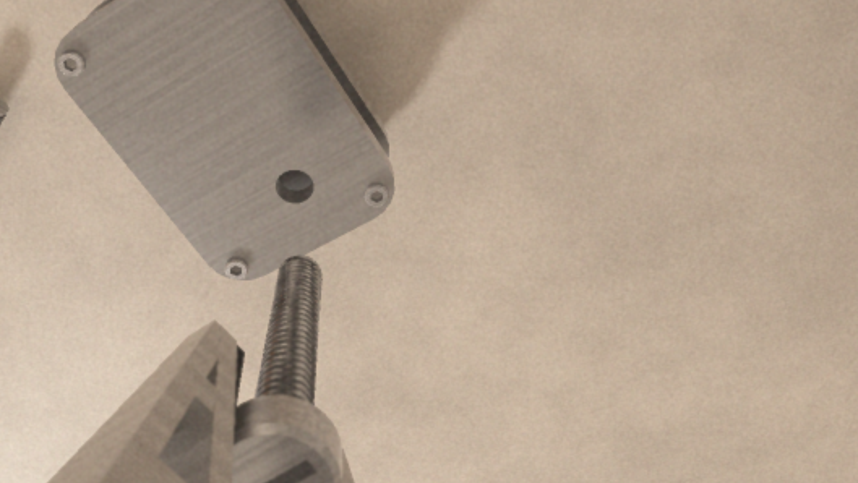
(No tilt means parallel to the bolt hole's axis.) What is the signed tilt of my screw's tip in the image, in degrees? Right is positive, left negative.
2°
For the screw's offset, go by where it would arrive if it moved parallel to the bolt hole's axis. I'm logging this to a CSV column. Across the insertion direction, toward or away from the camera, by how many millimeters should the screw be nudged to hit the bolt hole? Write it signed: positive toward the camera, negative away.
-1.7
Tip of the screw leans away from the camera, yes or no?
Yes
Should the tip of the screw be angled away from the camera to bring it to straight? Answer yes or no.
no
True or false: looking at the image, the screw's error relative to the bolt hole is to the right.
True
